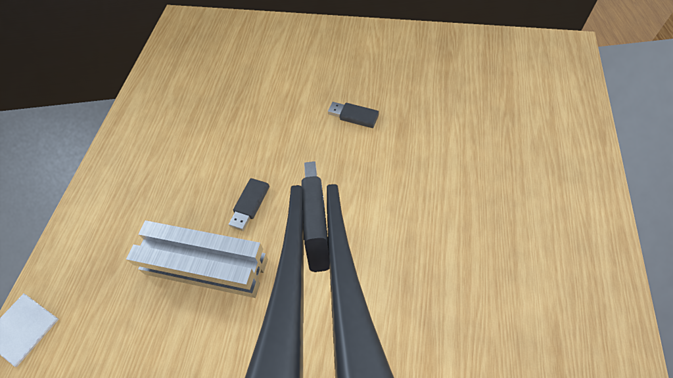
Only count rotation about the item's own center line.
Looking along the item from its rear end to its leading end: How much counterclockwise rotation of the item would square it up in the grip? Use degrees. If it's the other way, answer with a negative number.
-5
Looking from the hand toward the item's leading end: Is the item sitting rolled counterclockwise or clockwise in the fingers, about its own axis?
Counterclockwise
